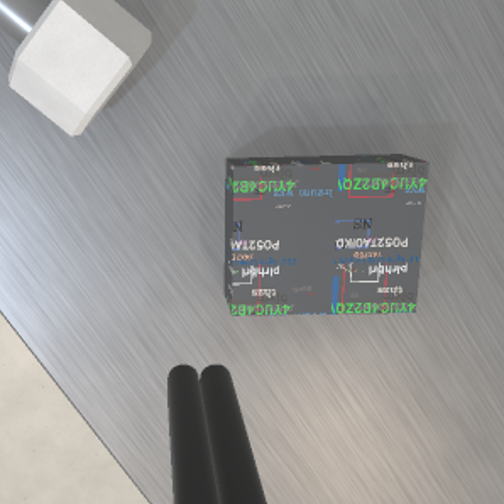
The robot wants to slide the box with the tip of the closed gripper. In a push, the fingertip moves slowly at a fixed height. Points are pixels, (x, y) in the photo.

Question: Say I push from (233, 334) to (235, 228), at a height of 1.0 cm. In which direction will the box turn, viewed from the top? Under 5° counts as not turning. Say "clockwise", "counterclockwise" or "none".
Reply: clockwise
